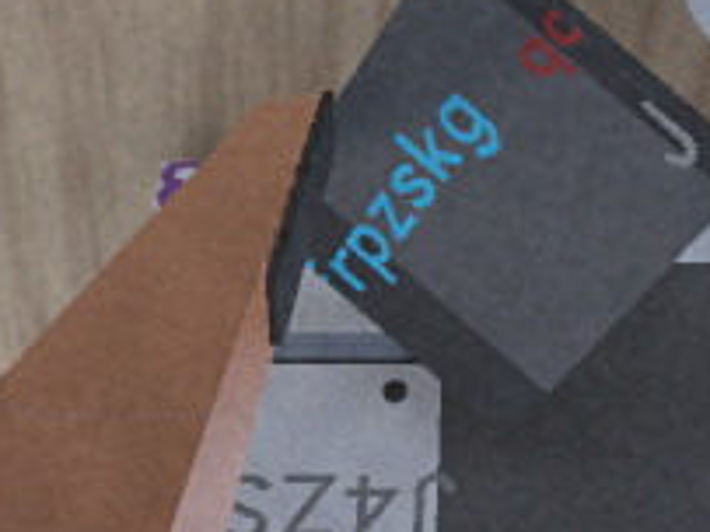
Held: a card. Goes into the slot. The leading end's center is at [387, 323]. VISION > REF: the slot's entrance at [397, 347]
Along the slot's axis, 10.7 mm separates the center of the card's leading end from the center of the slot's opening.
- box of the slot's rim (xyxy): [239, 330, 553, 365]
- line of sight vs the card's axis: 42°
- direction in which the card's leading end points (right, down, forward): [-0.49, 0.58, 0.65]
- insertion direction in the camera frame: [-0.01, 0.66, 0.75]
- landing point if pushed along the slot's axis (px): [396, 405]
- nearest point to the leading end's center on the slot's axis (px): [388, 264]
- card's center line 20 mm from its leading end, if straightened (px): [365, 137]
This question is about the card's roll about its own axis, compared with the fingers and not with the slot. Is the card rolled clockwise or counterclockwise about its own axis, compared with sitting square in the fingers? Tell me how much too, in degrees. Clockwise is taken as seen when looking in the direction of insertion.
31° clockwise
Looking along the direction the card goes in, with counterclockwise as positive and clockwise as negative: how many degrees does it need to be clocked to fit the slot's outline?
31°
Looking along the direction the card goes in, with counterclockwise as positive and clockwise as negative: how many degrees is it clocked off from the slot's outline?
-31°
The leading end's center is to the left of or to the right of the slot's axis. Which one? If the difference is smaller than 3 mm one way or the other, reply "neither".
neither
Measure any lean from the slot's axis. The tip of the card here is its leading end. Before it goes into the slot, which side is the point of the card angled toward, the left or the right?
It's angled toward the left.
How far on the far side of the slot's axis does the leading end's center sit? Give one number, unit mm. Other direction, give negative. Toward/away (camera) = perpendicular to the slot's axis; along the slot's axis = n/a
-5.5
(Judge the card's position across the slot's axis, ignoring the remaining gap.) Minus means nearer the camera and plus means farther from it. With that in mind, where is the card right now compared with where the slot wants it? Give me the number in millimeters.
-5.5 mm
